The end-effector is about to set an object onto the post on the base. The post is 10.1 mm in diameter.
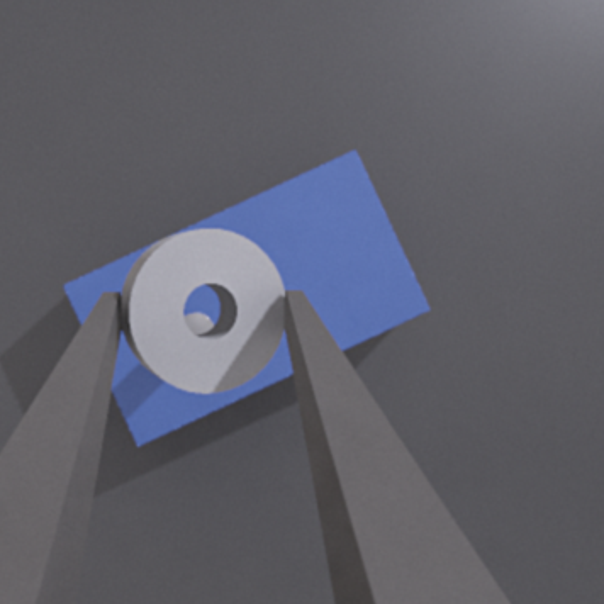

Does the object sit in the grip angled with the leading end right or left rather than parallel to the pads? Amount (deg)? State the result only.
17° left
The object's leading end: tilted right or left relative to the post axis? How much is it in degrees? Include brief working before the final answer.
Leading end at (195, 308)
10 mm back along its center line: (210, 311)
If it were straight, that would be at (194, 308)
The difference has a component of 15.6 px right
At about 5.32 px/mm, that's 15.6 / 5.32 = 2.9 mm
Its tail end leans asin(2.9 / 10) = 17° that way, so its leading end points left
Answer: 17° left
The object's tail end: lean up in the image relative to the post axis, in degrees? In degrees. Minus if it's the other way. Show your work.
Leading end at (195, 308)
10 mm back along its center line: (210, 311)
If it were straight, that would be at (194, 308)
The difference has a component of 2.7 px down in the image
At about 5.32 px/mm, that's 2.7 / 5.32 = 0.5 mm
Its tail end leans asin(0.5 / 10) = 3° that way, so its leading end points up in the image
Answer: -3
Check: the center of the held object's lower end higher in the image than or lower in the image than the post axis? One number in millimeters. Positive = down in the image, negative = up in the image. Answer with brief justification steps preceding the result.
Leading end at (195, 308), post at (195, 333)
Gap along the axis ≈ 30.5 mm
Pushed straight on, it lands at (196, 309)
Its miss has a component of 24.3 px up in the image
Scale that way ≈ 4.04 px/mm
Offset = 24.3 / 4.04 = 6.0 mm
Answer: -6.0
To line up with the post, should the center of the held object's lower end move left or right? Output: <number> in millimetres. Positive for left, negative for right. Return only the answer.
0.3
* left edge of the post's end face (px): (175, 333)
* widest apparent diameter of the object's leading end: 153 px
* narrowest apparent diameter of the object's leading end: 145 px
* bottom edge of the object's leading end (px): (193, 384)
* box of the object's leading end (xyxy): [119, 232, 265, 384]
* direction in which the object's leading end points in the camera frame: [-0.30, -0.05, 0.95]
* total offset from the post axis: 6.0 mm
